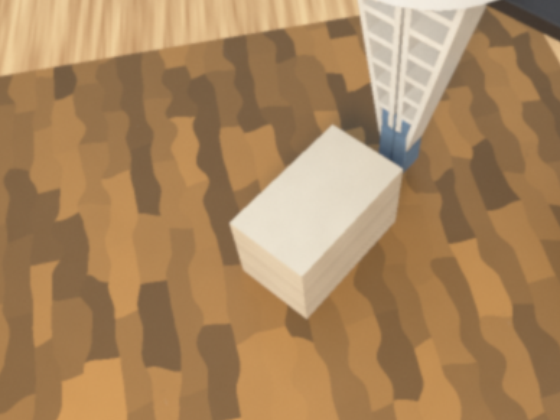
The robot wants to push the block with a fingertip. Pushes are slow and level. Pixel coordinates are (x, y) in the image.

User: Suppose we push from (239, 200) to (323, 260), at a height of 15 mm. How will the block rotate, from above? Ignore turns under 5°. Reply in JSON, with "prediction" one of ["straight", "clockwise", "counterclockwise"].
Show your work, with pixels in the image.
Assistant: In the image, it goes mostly right.
The center of mass is at (319, 221). Projected to the push's height, it's at (320, 230).
The push's line passes below the center of mass.
Pushing right, below the center of mass, turns it counterclockwise.
Answer: {"prediction": "counterclockwise"}
